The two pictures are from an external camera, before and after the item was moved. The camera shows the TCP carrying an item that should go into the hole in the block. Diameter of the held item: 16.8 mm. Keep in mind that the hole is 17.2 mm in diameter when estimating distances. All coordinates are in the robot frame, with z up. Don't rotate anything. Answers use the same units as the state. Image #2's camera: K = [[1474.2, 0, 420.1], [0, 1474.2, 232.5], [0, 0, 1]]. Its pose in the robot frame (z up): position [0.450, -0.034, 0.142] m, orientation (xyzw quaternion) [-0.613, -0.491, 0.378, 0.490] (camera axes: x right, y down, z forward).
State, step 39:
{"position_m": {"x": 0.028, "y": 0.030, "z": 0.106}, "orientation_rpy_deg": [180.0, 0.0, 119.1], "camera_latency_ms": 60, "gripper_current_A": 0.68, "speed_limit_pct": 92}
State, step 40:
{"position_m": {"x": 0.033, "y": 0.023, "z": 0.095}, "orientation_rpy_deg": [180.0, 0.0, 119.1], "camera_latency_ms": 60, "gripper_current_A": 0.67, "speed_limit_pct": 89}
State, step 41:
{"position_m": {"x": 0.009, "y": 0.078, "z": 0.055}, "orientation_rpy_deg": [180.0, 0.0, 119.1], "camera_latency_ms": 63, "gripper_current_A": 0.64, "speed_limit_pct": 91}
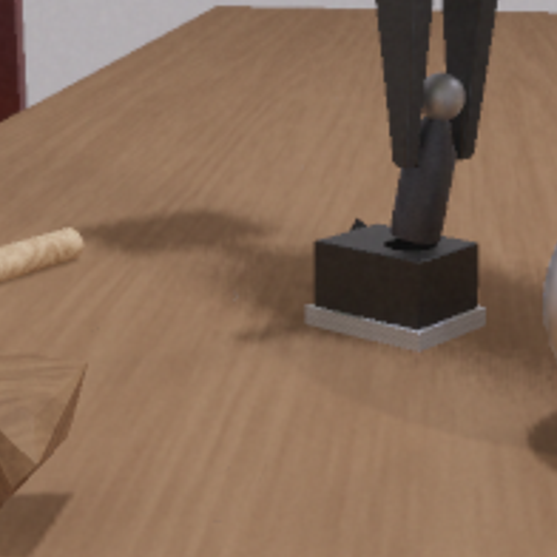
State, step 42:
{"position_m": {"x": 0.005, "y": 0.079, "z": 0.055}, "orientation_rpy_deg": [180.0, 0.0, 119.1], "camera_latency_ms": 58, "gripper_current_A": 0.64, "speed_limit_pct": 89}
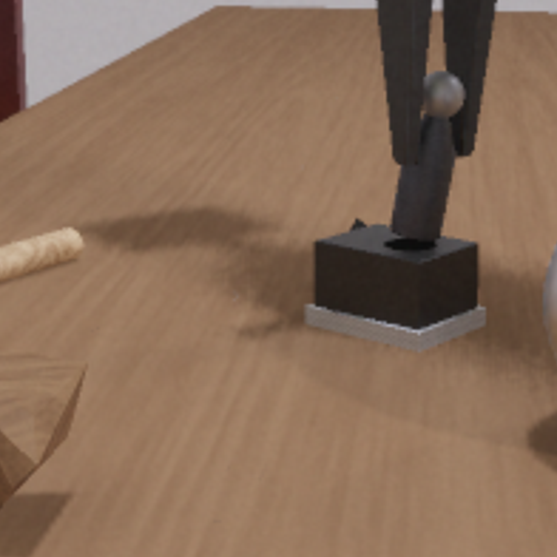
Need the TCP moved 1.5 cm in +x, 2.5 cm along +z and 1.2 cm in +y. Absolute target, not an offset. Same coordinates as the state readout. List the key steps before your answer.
Now at {"x": 0.005, "y": 0.079, "z": 0.055}
Move by {"x": 0.015, "y": 0.012, "z": 0.025}
x: 0.005 + 0.015 = 0.020
y: 0.079 + 0.012 = 0.091
z: 0.055 + 0.025 = 0.080
Answer: {"x": 0.020, "y": 0.091, "z": 0.080}
